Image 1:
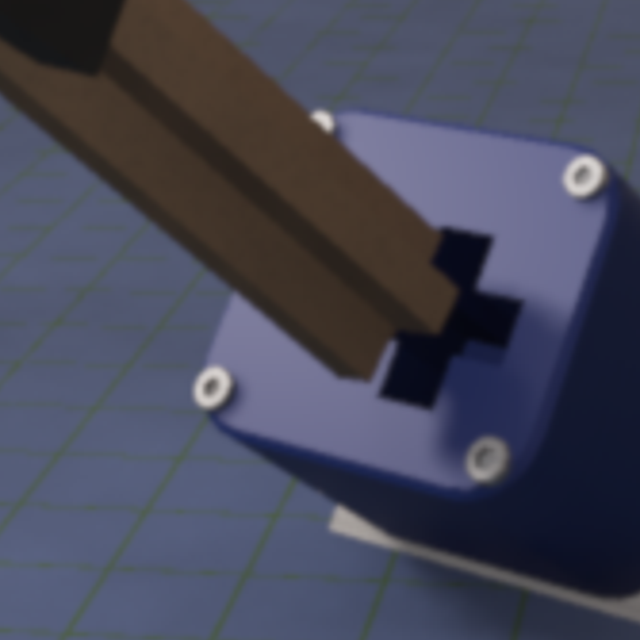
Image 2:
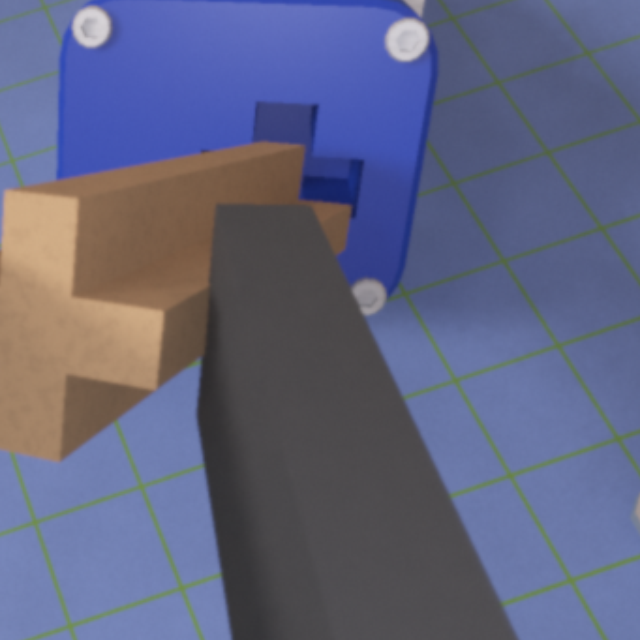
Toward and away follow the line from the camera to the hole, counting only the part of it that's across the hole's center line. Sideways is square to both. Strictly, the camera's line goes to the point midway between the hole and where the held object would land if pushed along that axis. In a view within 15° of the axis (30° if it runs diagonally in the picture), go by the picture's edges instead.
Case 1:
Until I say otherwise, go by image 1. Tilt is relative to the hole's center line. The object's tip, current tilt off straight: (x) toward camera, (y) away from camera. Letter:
x
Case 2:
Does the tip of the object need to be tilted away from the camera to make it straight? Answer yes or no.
yes
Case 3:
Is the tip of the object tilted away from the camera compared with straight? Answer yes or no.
no
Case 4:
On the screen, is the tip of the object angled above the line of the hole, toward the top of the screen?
No
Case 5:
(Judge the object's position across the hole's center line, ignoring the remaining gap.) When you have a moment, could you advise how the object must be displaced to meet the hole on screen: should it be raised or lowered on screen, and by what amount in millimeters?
Raised, 2.7 mm
